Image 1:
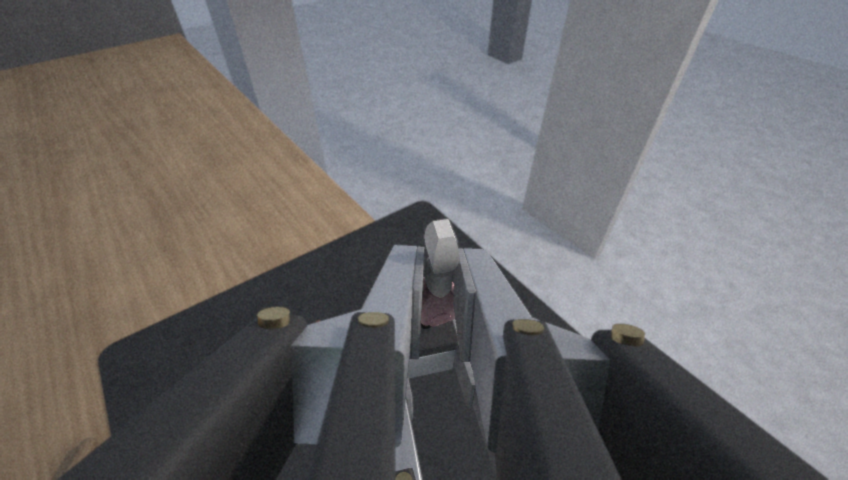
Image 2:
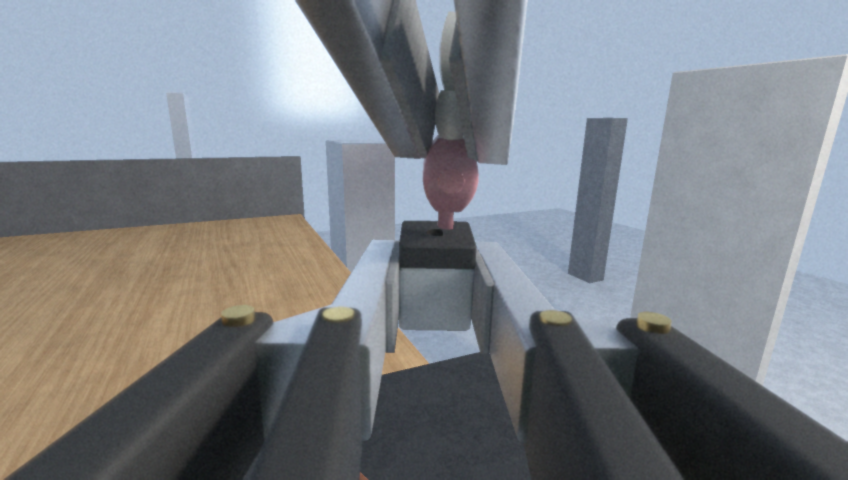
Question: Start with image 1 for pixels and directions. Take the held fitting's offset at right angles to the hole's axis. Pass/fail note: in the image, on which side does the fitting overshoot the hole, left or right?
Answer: Right
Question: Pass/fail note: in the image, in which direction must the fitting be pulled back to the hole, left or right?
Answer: Left
